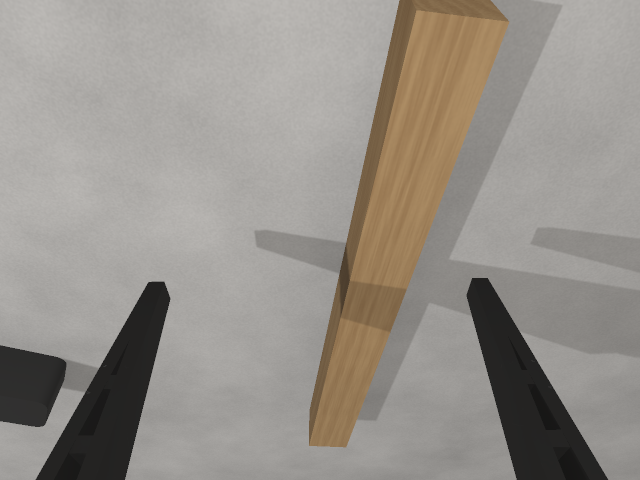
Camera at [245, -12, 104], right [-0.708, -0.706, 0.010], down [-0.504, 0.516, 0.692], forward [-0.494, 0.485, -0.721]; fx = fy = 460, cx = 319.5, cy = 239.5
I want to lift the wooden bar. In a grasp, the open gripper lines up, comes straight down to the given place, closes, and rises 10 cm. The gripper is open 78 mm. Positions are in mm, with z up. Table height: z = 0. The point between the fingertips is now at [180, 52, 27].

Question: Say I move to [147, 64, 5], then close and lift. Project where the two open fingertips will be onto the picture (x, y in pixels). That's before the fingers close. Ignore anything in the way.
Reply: [247, 300] and [476, 297]

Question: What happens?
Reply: It's held firmly, and lifts cleanly.
